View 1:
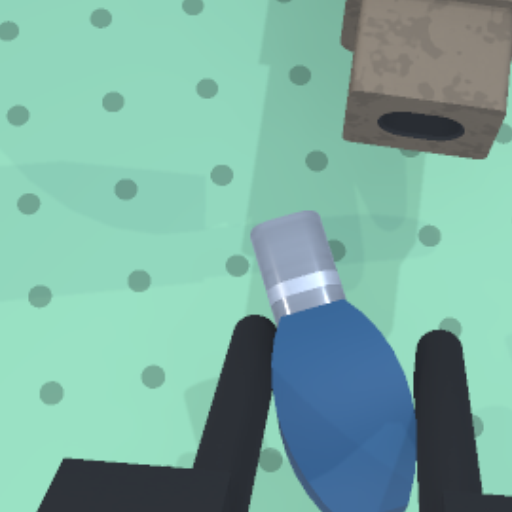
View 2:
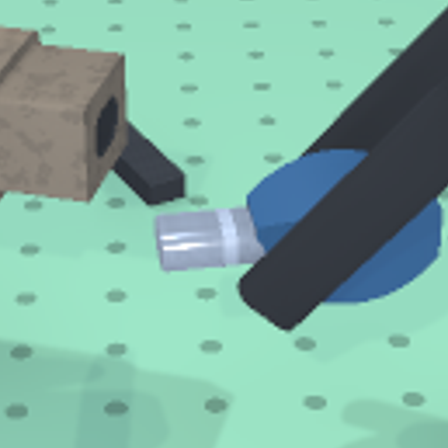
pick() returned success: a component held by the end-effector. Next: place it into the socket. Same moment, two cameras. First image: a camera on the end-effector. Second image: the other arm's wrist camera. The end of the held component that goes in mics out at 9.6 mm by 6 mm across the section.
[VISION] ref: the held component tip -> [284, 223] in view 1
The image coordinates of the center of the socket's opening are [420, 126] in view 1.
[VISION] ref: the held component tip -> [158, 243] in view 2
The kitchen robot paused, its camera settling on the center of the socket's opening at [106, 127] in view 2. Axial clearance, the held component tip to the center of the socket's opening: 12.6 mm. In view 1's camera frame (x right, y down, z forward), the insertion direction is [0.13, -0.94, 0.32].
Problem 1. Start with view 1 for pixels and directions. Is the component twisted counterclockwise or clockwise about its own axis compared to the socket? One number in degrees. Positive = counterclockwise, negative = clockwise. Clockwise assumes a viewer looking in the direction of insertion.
4
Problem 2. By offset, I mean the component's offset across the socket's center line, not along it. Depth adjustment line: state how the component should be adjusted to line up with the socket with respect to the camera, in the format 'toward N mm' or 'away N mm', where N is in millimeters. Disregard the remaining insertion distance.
toward 8.2 mm
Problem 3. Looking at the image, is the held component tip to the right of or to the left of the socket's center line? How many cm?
1.61 cm left
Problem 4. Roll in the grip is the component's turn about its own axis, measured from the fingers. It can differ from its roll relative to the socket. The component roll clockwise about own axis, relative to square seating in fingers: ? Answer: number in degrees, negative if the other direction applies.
0
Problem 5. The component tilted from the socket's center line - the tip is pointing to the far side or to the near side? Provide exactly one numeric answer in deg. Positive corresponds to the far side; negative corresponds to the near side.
0
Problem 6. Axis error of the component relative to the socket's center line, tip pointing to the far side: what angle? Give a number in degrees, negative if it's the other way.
0
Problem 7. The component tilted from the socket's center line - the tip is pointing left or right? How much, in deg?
24 deg left
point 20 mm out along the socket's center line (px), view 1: [404, 272]
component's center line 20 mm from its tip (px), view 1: [327, 365]
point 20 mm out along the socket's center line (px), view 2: [237, 143]
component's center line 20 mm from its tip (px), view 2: [297, 230]
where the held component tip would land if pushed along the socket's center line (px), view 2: [74, 231]
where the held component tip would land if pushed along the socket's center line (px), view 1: [296, 136]
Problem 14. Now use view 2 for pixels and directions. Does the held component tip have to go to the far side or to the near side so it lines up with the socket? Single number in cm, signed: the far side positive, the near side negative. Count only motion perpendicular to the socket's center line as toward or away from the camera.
0.89
